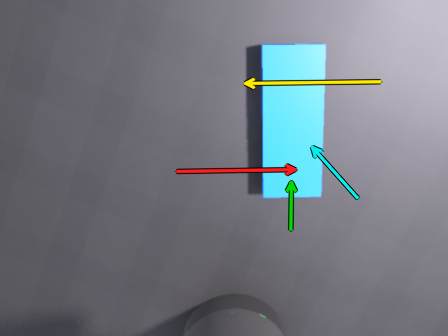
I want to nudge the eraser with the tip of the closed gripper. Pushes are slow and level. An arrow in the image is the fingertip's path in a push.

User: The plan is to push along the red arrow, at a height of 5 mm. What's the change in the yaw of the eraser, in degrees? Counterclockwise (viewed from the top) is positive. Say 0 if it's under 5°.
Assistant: 30
